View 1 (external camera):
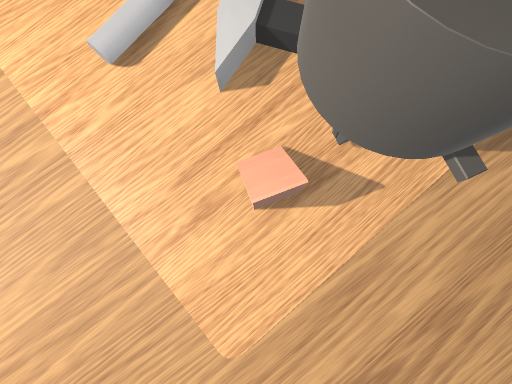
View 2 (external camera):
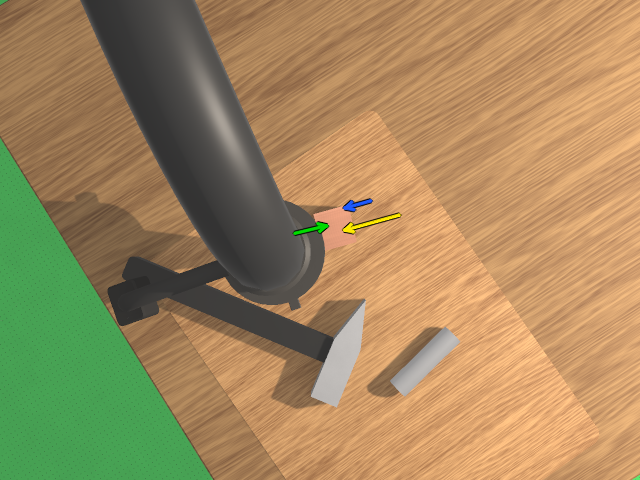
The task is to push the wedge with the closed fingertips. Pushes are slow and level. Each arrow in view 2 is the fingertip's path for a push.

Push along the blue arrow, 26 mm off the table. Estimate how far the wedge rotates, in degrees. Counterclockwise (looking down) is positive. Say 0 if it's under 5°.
13

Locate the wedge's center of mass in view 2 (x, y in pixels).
[334, 223]
